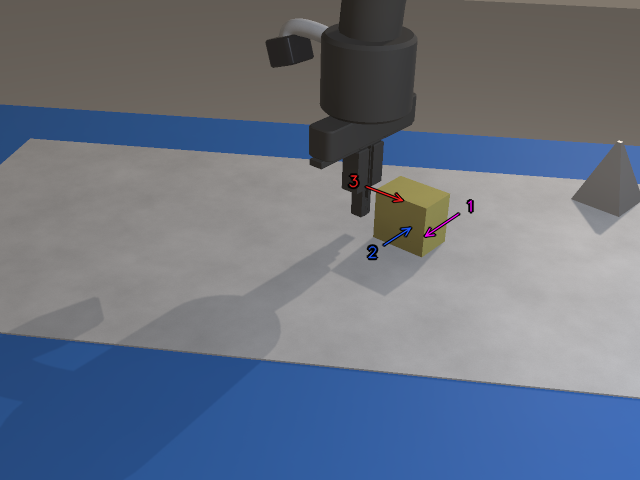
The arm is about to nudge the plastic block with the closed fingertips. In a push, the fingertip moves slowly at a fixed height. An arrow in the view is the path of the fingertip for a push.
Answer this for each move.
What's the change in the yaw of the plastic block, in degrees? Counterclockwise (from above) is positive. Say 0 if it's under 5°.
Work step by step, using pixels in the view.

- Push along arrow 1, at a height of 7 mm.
Center of mass: (410, 215)
Path: (458, 213) to (425, 236)
Looking along the push, its line passes 14 mm left of the center of mass.
Pushing on the left turns it clockwise.
Answer: -40
